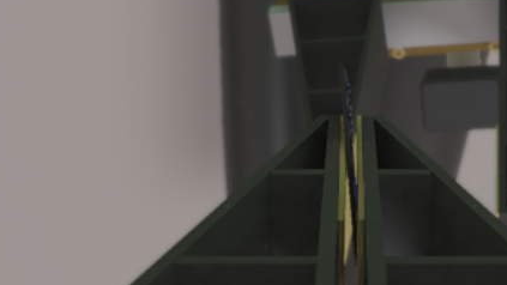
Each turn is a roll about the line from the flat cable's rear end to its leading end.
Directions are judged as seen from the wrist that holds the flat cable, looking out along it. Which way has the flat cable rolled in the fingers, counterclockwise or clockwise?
counterclockwise
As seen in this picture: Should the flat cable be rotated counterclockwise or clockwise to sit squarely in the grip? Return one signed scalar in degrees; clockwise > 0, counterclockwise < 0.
4
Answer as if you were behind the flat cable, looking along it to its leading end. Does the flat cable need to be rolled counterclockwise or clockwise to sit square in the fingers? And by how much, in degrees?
clockwise, 4°
